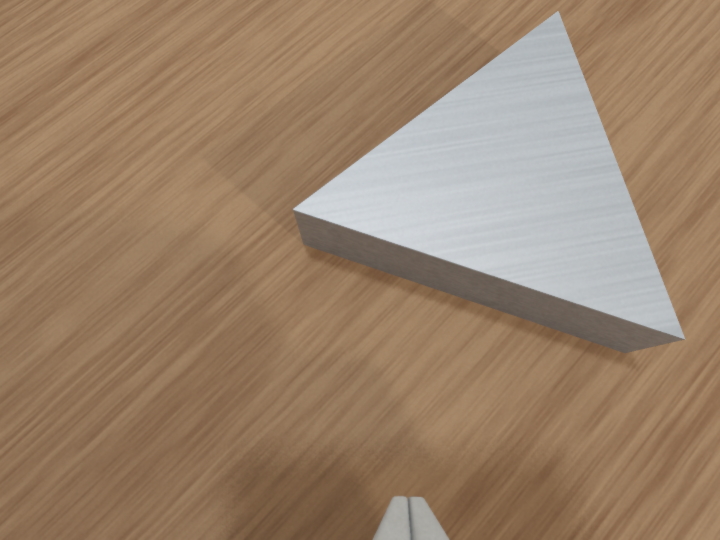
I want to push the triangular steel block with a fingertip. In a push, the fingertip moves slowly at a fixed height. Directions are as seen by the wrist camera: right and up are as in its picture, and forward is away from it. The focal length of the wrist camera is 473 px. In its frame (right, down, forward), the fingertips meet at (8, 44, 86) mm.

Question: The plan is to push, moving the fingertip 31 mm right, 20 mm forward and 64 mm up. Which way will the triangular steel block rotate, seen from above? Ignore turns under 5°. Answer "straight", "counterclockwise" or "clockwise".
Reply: counterclockwise

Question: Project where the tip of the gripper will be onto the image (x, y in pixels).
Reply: (537, 179)

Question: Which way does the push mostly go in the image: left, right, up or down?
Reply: up

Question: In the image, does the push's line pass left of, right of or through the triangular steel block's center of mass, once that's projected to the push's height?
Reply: Right of it

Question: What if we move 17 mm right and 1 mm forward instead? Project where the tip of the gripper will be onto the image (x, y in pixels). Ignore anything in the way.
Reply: (495, 505)
